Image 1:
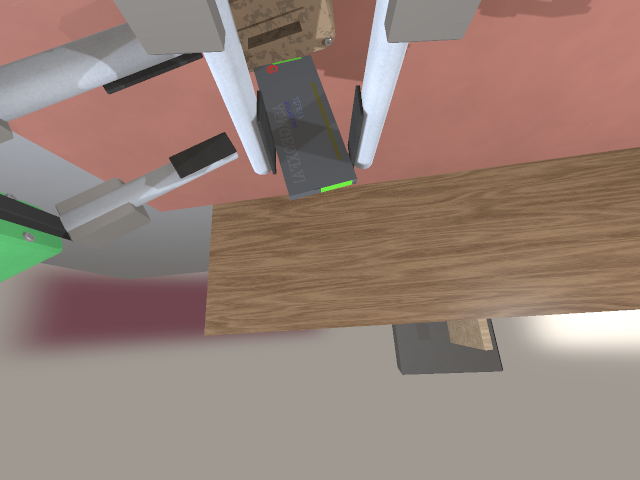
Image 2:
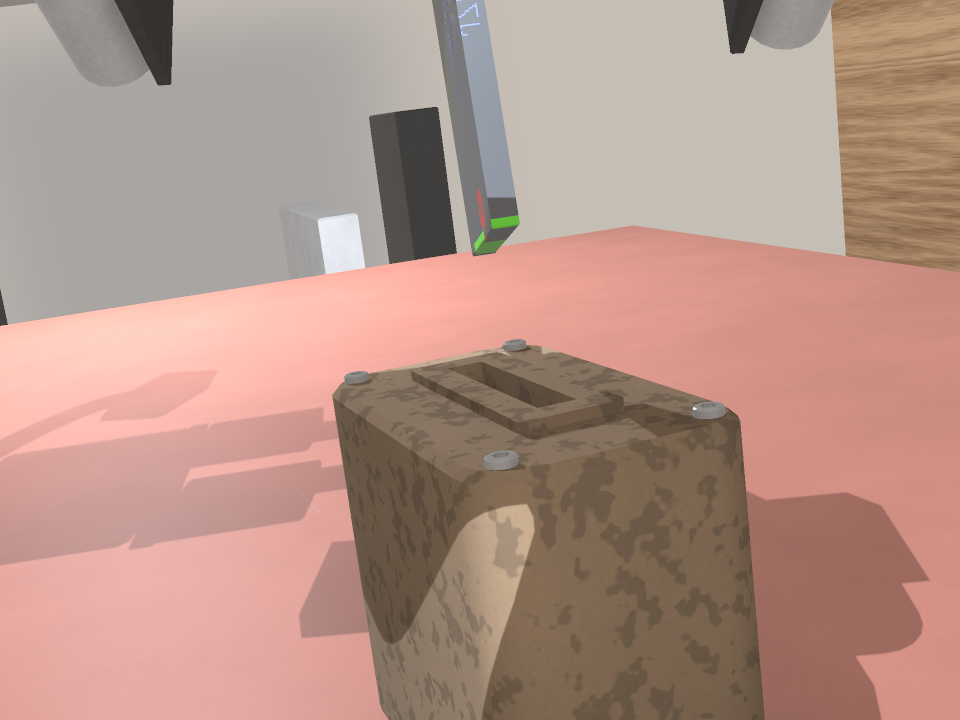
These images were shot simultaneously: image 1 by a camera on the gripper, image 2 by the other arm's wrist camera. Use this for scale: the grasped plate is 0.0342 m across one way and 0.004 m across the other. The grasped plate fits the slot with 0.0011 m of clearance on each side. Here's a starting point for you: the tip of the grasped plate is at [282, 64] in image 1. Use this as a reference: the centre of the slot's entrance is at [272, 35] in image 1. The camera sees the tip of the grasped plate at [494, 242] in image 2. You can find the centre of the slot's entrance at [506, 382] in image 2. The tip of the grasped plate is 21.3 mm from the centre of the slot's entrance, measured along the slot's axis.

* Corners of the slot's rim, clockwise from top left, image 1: [242, 40], [299, 20], [302, 31], [247, 49]
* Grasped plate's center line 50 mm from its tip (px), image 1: [304, 132]
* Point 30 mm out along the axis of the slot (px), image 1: [272, 74]
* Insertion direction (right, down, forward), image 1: [-0.06, -0.95, 0.30]
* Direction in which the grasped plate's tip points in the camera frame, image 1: [-0.28, -0.91, 0.30]
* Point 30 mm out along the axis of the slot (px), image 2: [483, 189]
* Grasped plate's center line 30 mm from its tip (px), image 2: [464, 53]
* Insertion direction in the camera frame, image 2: [0.12, 0.97, 0.21]
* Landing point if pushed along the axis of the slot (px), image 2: [510, 374]
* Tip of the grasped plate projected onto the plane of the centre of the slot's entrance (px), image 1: [281, 37]
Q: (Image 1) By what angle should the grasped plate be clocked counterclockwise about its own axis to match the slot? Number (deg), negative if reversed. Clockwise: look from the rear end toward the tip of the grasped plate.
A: 15
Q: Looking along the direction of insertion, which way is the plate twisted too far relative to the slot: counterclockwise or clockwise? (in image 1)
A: clockwise
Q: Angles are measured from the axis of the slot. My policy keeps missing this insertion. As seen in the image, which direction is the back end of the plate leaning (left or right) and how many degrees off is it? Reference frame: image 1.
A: Right, 13 degrees
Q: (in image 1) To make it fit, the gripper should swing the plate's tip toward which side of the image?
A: Right
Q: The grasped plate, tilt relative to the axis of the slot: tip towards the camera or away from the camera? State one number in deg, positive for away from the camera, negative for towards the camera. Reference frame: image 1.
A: 2
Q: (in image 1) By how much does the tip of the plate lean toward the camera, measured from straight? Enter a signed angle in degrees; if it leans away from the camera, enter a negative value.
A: -2°
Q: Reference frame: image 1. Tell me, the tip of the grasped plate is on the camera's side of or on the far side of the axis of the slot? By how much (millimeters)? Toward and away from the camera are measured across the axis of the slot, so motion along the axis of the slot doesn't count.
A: Far side, 0.6 mm
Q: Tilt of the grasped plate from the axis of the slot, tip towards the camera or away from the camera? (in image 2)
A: Towards
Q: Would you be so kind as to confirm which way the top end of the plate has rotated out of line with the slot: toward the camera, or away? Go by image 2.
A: Away
